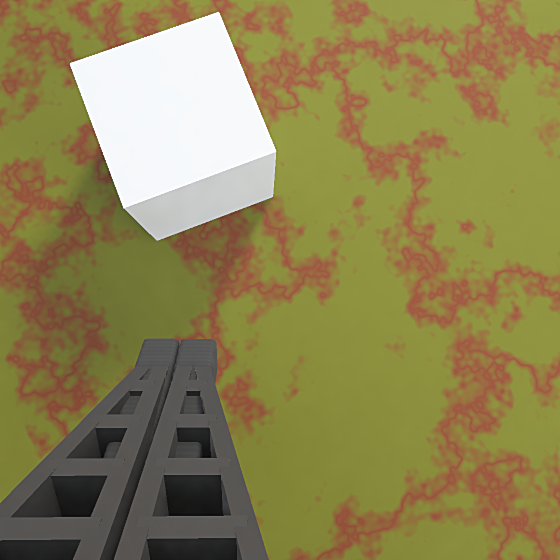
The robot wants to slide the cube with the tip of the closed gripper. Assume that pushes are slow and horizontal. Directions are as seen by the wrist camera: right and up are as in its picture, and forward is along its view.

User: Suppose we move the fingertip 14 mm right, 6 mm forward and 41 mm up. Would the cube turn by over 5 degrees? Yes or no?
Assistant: Yes

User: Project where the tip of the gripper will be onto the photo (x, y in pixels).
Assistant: [258, 144]

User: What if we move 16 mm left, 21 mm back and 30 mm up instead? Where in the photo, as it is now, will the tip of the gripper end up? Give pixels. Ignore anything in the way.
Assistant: [46, 173]
